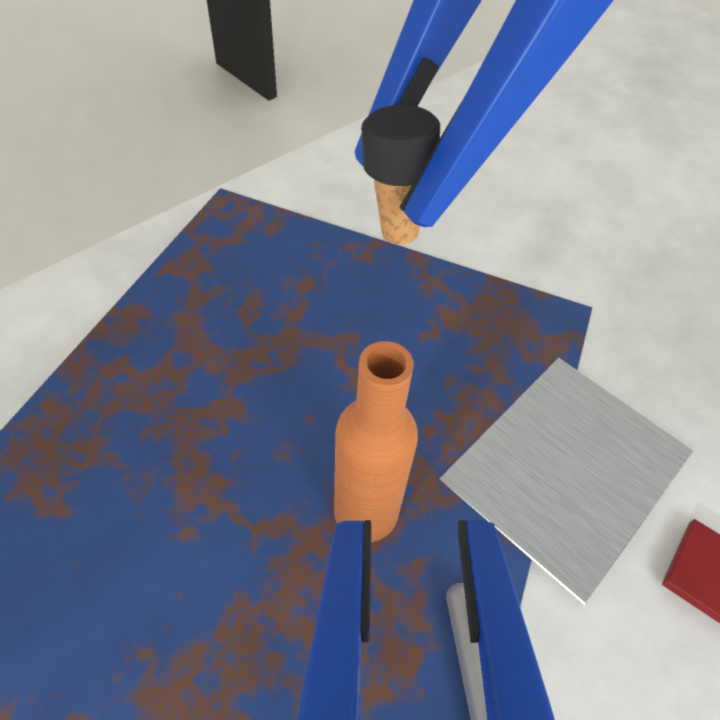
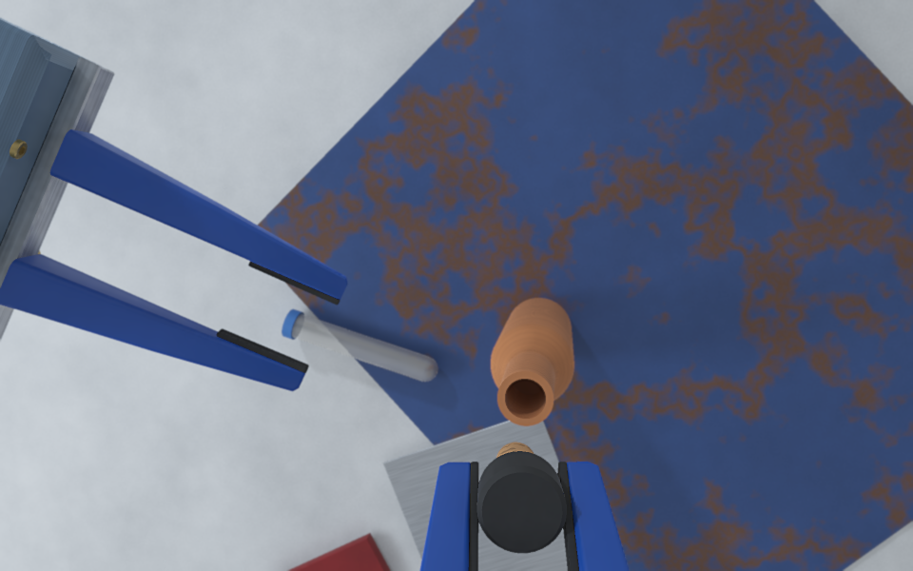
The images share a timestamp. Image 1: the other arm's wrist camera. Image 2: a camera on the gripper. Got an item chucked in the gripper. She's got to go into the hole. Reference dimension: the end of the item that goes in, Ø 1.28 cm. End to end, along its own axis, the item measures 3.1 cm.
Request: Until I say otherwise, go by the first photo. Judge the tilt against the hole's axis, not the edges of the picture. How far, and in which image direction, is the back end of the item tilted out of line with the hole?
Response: 5.8° to the left
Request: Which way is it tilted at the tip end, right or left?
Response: right
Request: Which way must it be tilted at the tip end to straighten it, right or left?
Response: left
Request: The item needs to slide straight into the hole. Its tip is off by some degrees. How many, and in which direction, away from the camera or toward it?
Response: 3.7 degrees, toward the camera.
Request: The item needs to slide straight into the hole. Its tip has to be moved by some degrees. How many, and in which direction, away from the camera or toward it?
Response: 3.7 degrees, away from the camera.
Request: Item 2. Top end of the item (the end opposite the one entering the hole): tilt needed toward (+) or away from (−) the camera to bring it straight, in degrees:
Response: 3.7°
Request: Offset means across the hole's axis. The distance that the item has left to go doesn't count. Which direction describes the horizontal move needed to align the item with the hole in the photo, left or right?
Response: Right
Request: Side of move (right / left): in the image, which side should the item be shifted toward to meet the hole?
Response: Right
